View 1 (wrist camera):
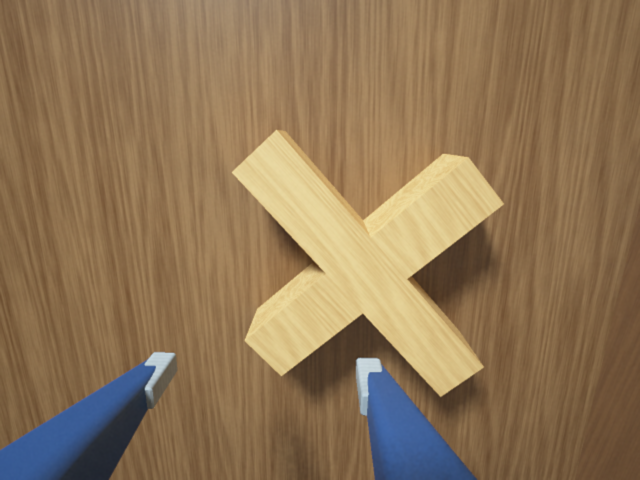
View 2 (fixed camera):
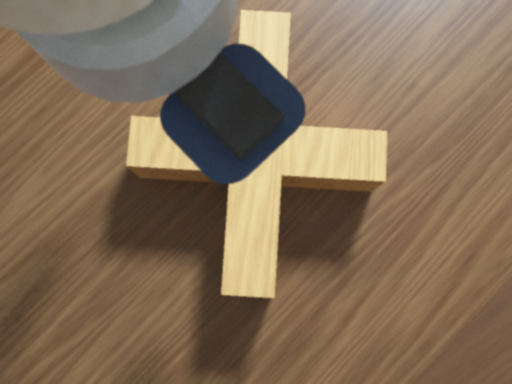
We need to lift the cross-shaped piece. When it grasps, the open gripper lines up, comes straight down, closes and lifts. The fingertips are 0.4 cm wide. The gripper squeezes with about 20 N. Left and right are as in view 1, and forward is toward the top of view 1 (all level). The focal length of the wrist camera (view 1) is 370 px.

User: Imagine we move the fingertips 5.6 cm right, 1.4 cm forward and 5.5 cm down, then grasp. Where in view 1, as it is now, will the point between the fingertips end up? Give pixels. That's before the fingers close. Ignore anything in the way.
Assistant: [409, 265]

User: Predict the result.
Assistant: A finger hits the cross-shaped piece on the way in.

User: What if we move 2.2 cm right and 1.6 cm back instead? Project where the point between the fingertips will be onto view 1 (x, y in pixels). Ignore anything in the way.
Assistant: [337, 407]

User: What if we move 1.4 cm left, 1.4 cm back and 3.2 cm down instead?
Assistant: [246, 348]

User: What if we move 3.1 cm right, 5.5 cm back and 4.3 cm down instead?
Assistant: [353, 412]

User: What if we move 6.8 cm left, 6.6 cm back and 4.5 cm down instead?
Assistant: [145, 427]
